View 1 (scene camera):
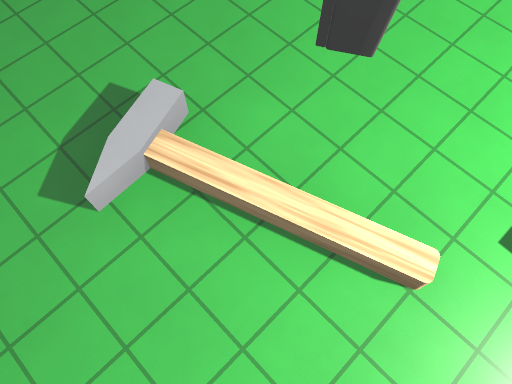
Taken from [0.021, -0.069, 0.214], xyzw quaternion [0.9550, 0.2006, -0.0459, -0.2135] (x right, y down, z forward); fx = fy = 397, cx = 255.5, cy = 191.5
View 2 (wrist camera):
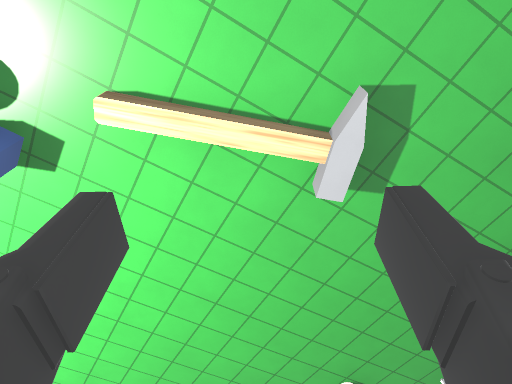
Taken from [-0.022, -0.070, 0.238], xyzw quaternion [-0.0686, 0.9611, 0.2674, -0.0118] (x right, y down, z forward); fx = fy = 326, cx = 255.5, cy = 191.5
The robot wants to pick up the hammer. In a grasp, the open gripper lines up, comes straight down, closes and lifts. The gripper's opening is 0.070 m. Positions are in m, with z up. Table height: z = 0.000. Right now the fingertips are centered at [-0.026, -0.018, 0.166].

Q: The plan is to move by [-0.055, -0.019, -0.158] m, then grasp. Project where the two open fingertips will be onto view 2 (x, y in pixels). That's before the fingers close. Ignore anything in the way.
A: [289, 67] and [394, 64]

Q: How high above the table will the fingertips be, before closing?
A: 0.008 m

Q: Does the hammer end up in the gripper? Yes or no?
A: No

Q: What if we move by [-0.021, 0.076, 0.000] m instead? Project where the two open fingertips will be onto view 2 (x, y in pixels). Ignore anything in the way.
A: [188, 378] and [366, 378]

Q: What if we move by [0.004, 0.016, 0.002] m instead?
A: [109, 267] and [349, 264]
